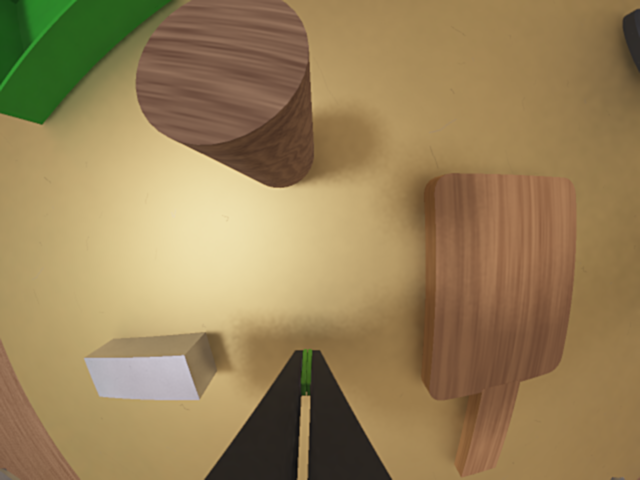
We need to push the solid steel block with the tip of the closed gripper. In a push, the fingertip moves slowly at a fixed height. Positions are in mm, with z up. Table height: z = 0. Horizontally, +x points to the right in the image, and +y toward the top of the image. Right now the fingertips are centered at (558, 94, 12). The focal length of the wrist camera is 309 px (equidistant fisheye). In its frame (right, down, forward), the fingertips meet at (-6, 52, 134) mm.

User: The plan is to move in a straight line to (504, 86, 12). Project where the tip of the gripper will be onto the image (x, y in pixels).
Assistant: (196, 363)

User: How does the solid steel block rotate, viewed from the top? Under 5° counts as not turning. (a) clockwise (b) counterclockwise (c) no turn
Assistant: c

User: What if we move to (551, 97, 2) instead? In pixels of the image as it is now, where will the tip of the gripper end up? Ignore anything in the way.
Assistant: (293, 339)

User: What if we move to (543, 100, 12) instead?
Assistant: (273, 340)

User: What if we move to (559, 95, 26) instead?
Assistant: (308, 365)

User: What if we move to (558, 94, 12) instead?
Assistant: (307, 354)
